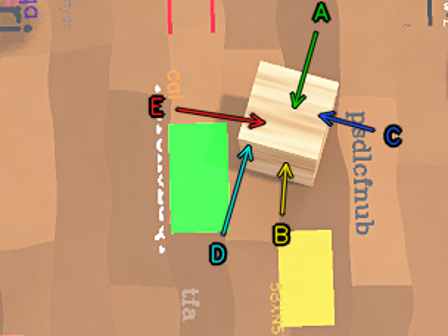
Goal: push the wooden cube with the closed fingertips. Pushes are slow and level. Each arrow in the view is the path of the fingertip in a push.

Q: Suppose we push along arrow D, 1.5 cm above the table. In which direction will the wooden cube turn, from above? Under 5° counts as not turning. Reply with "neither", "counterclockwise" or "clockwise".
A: clockwise
